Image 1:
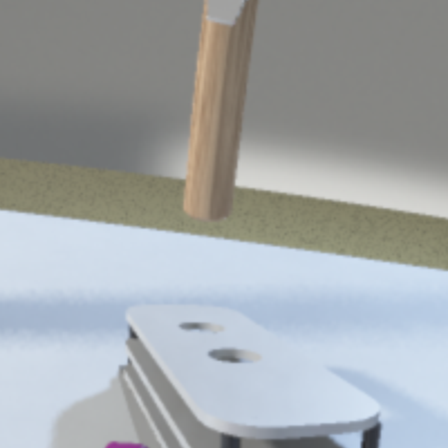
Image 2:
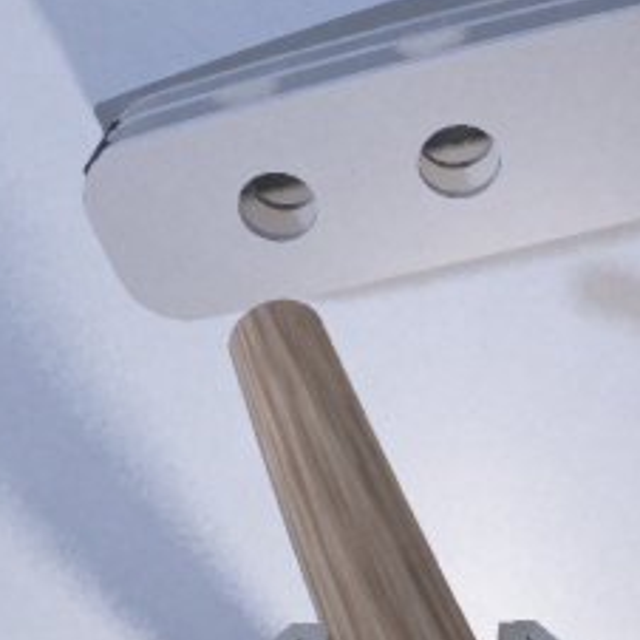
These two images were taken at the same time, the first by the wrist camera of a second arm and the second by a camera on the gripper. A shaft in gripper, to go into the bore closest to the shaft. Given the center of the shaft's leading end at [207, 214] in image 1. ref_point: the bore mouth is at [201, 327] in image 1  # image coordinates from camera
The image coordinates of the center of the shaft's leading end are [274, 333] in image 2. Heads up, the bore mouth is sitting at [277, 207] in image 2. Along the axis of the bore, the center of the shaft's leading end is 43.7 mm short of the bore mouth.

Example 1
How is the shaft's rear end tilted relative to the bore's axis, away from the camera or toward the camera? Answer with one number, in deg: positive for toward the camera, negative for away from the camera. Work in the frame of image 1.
+19
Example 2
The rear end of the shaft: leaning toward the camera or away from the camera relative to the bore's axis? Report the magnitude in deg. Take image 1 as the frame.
toward, 19 degrees
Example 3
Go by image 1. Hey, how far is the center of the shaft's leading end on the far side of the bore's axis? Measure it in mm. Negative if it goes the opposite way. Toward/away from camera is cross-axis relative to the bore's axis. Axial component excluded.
-4
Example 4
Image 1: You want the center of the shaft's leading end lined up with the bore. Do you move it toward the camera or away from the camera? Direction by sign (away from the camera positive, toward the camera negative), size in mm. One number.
+4
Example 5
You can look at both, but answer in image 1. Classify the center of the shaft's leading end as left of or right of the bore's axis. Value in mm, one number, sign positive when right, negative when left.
-1
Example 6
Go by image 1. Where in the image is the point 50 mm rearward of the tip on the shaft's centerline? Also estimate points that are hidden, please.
[221, 82]
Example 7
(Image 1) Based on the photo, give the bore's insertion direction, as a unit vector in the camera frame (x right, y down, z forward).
[-0.09, 0.98, 0.15]
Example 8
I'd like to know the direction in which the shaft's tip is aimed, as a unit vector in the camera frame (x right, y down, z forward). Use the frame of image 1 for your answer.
[-0.15, 0.88, 0.46]
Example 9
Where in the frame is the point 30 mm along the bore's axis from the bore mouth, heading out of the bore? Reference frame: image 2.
[261, 286]
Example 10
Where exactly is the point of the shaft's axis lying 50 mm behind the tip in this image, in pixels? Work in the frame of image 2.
[355, 536]
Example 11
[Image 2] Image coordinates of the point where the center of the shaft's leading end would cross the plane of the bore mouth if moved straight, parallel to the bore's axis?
[295, 210]
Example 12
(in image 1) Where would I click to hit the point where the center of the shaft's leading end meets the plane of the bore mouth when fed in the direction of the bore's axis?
[199, 329]
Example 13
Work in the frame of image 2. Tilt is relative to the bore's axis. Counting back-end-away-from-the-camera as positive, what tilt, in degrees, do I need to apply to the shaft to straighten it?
6 degrees
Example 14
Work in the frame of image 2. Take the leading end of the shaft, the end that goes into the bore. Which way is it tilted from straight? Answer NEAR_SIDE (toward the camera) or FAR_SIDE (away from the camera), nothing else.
FAR_SIDE
